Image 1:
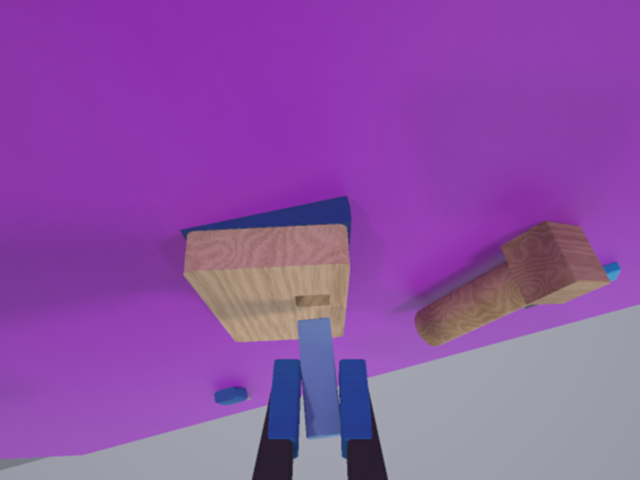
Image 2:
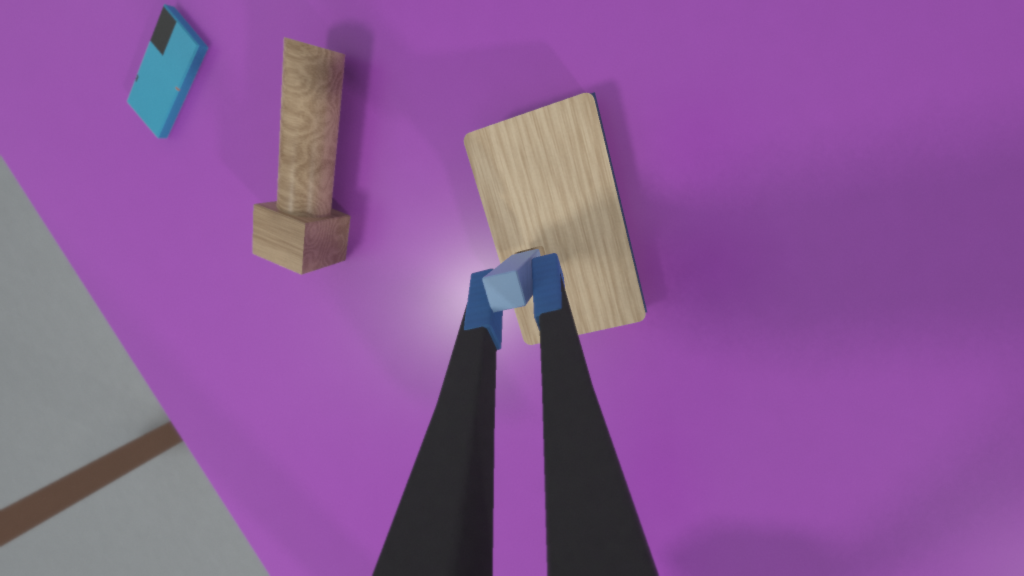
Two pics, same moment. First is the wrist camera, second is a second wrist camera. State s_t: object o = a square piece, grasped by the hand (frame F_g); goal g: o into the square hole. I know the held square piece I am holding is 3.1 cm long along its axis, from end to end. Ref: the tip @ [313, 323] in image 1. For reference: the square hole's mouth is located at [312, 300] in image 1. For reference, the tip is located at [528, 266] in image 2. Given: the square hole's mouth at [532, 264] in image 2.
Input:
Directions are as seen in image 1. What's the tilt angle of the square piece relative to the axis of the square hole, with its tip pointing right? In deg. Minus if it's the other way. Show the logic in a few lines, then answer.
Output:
Tip at [313, 323]
30 mm back along its center line: [324, 434]
If it were straight, that would be at [318, 434]
The difference has a component of 6.1 px right
At about 3.82 px/mm, that's 6.1 / 3.82 = 1.6 mm
Its tail end leans asin(1.6 / 30) = 3° that way, so its tip points left
Final answer: -3
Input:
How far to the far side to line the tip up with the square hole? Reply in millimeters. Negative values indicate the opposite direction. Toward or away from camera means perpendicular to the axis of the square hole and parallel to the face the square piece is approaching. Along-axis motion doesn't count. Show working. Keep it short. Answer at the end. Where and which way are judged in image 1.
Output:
Image 1: tip at [313, 323], square hole at [312, 300]
Image 2: tip at [528, 266], square hole at [532, 264]
Let g be the gap along the axis, d the offset away from image 1's camera, and s the offset to the right in image 1
s ≈ 0.0 mm
In image 1 it looks 6.4 mm out along the axis: 0.95 g + 0.32 d = 6.4
In image 2 it looks -0.6 mm across the axis (right is positive): -0.77 d - 0.64 s = -0.6
Solving: g = 6.5 mm, d = 0.8 mm
Final answer: -0.8
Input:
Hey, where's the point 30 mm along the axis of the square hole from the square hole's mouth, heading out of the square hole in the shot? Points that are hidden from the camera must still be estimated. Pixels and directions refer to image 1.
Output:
[317, 408]
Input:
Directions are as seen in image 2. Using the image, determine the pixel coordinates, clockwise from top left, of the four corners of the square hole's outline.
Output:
[512, 253], [542, 245], [551, 275], [521, 283]
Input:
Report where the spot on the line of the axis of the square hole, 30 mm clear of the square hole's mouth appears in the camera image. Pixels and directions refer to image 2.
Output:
[515, 286]
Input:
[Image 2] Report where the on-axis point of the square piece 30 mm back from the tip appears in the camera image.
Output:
[504, 291]
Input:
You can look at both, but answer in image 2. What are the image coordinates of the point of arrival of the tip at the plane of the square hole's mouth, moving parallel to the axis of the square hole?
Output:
[531, 262]
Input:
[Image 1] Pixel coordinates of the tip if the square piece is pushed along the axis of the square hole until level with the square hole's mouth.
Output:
[312, 301]
